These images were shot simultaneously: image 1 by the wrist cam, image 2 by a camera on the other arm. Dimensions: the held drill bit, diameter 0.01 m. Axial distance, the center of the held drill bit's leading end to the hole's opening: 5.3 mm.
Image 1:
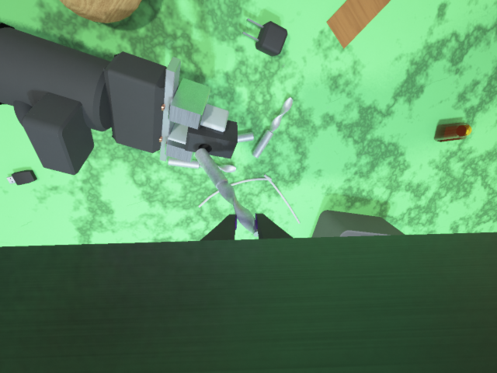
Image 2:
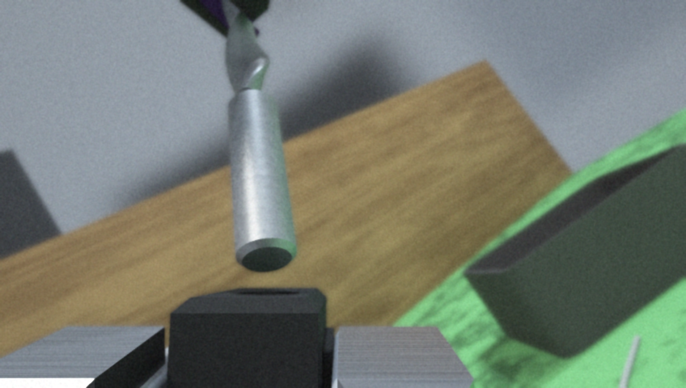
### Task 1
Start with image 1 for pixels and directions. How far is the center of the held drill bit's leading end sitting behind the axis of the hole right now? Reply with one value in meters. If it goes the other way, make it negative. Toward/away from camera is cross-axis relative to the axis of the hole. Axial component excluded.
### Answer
-0.0003
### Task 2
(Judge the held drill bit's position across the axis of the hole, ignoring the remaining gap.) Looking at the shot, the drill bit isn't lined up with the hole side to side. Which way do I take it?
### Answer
Right
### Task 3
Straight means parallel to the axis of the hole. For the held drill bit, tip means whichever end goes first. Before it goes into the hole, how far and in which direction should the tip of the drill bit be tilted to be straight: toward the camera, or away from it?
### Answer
8° toward the camera
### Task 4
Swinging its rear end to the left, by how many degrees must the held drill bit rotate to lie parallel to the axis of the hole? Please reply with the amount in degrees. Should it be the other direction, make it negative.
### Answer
30
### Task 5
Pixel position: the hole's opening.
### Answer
[205, 148]
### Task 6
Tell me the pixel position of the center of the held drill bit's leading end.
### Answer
[200, 152]
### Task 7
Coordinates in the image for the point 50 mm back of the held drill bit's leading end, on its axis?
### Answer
[232, 198]
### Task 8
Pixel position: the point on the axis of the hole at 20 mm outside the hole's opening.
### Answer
[203, 168]
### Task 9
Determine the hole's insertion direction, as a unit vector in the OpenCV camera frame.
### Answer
[-0.03, -0.83, 0.56]
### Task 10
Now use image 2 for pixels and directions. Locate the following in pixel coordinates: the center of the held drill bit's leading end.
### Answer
[267, 260]
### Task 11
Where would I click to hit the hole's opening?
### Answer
[269, 292]
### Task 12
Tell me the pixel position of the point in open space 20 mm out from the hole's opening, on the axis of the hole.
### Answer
[271, 173]
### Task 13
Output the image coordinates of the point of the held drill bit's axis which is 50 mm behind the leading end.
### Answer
[248, 62]
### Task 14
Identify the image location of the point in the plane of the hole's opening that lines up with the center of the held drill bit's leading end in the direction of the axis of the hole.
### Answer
[266, 293]
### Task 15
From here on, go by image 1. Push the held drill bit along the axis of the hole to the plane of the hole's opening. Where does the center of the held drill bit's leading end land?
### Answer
[200, 147]
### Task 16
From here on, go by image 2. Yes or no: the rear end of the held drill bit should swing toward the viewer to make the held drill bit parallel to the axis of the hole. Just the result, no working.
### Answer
Yes
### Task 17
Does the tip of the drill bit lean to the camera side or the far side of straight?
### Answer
It leans to the camera side, by 30°.
